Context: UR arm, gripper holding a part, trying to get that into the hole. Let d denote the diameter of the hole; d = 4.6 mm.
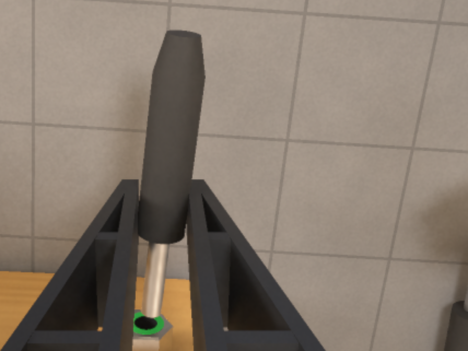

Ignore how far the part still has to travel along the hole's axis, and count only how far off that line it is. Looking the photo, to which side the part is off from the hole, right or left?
Right

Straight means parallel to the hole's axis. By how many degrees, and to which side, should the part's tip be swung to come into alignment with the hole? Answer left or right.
3.0 degrees, right
